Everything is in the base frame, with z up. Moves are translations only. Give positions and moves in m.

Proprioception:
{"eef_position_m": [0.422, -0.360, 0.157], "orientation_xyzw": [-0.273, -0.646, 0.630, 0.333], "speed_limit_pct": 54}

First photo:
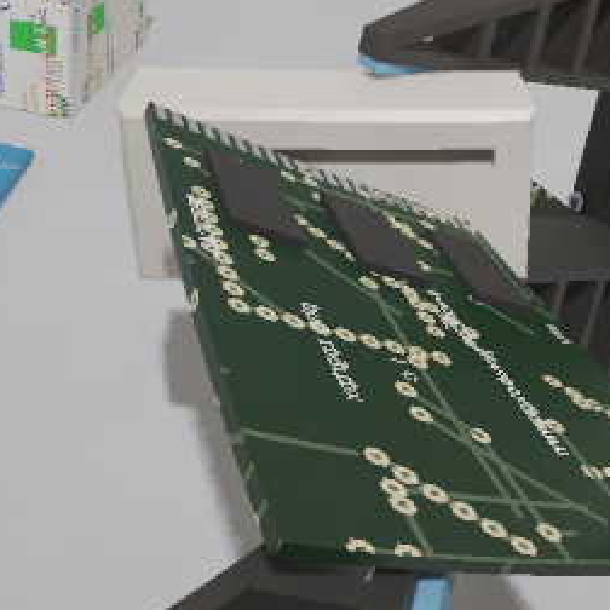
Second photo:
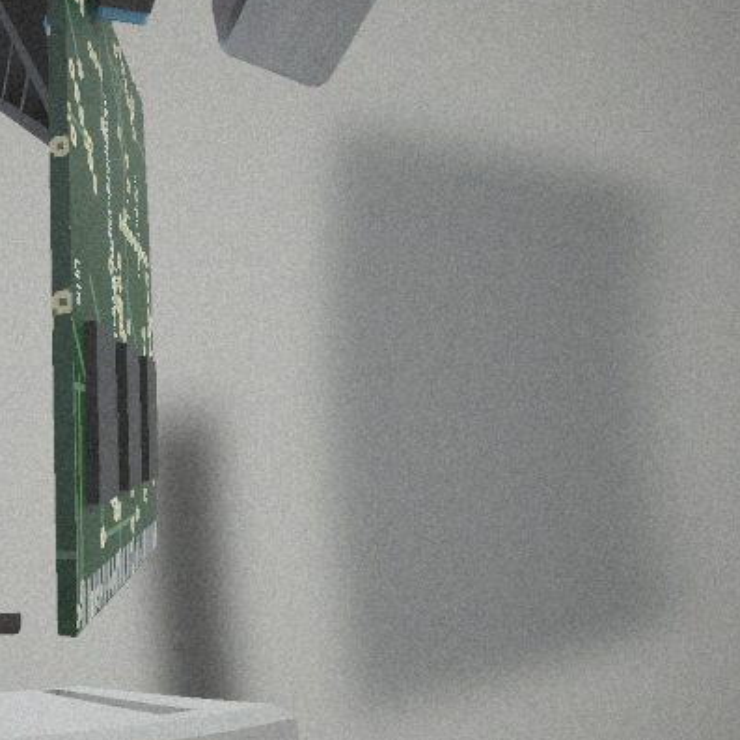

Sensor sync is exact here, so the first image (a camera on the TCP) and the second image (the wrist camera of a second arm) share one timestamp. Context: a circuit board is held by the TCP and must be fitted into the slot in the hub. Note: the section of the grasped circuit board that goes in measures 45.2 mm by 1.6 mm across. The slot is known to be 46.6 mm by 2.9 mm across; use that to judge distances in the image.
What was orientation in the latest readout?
[-0.273, -0.646, 0.630, 0.333]
